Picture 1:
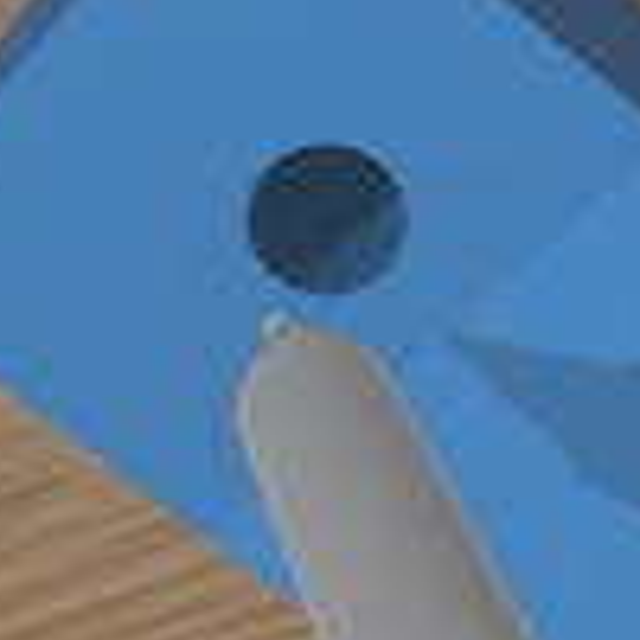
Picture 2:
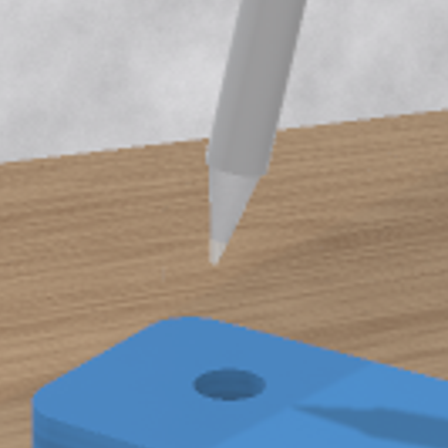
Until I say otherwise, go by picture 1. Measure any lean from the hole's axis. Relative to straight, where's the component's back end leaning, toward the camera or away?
It's leaning toward the camera.
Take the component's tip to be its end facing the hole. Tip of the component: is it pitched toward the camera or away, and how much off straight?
Away, 2°
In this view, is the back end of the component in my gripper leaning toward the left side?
No
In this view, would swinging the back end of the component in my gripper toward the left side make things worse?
No
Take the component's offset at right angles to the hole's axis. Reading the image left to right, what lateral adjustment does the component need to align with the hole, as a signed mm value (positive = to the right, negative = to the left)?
+3.2 mm
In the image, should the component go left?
No
